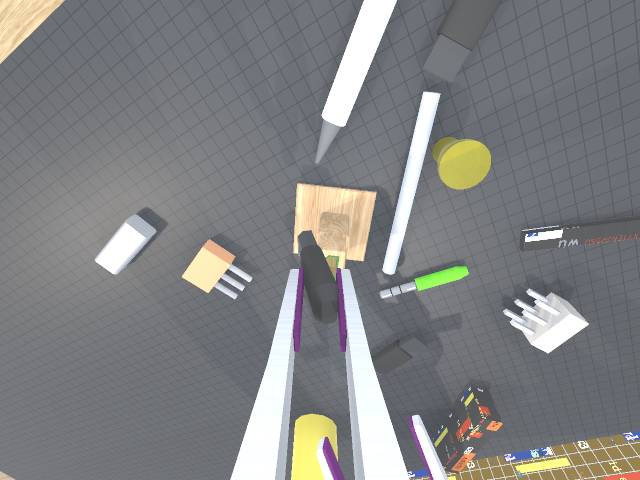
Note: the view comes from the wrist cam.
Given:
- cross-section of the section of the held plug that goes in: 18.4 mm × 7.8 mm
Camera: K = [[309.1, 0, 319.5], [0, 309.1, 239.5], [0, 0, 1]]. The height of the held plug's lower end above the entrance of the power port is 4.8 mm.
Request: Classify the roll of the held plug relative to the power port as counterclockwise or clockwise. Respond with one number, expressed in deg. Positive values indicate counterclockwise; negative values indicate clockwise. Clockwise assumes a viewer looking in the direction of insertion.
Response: 5
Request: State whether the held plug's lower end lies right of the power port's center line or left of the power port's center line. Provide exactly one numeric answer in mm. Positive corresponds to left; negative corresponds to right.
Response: 16.6
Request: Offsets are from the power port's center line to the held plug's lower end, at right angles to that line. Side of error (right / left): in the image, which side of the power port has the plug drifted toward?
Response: Left
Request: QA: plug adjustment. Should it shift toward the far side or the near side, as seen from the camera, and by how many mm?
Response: Far side, 17.3 mm
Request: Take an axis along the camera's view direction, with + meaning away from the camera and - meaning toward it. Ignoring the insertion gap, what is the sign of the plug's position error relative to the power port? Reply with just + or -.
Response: -
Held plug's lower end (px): [304, 244]
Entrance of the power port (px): [329, 269]
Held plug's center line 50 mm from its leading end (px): [326, 305]
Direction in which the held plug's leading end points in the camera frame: [-0.23, -0.51, 0.83]
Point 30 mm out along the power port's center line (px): [326, 302]
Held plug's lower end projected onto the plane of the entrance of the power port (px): [305, 240]
